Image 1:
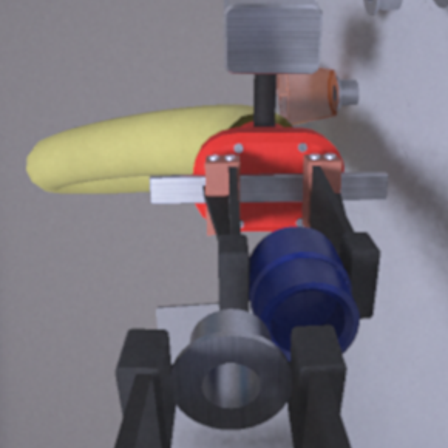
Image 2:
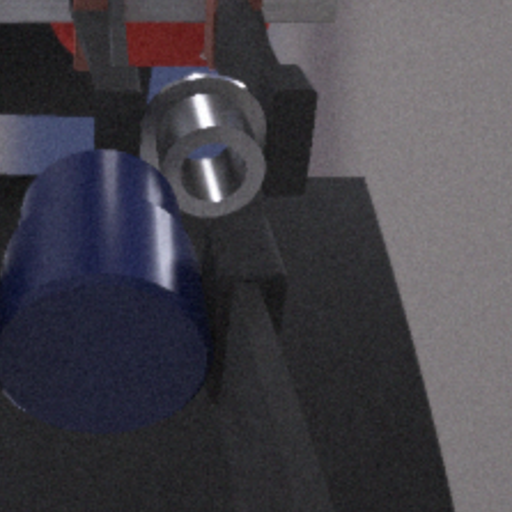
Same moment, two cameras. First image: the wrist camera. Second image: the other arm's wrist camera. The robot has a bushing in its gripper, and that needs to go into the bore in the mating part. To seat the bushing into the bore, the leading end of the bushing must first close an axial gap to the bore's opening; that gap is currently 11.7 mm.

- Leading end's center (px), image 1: [230, 343]
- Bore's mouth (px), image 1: [309, 327]
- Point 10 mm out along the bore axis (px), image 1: [314, 347]
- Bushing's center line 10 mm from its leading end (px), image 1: [230, 366]
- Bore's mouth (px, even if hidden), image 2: [100, 219]
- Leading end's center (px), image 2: [213, 173]
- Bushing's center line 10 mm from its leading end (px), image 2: [206, 150]
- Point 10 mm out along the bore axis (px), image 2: [100, 192]
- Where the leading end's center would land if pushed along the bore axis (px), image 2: [221, 203]
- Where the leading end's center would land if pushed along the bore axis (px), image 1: [230, 320]
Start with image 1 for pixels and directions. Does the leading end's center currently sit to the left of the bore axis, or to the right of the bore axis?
Left
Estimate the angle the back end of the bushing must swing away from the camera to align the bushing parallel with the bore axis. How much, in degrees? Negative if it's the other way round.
0
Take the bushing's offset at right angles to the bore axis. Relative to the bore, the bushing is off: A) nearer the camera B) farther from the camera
A
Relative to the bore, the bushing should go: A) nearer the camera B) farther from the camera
B
